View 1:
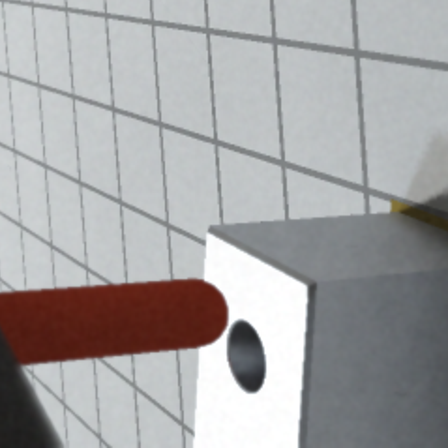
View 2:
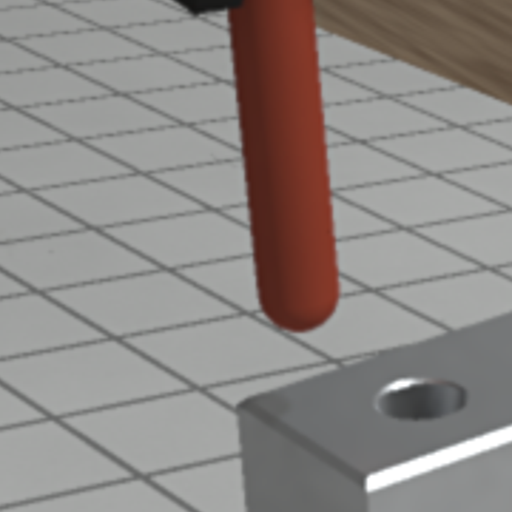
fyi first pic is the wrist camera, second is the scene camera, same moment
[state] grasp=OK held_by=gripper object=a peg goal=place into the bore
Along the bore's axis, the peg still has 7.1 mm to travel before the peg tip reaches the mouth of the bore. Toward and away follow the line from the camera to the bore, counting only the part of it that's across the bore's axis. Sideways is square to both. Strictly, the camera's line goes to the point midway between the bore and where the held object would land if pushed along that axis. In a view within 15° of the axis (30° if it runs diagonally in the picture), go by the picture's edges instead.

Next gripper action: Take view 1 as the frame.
Shift the peg 5.0 mm down in the image and 8.3 mm farther from the camera. Then push it straight in.
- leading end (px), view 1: (223, 310)
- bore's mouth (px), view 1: (245, 356)
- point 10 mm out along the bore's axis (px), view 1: (169, 366)
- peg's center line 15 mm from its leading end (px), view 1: (98, 321)
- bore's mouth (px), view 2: (421, 399)
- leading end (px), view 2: (302, 328)
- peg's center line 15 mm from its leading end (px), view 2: (285, 163)
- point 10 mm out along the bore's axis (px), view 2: (414, 292)
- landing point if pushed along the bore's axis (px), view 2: (308, 403)
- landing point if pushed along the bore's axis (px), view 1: (279, 304)
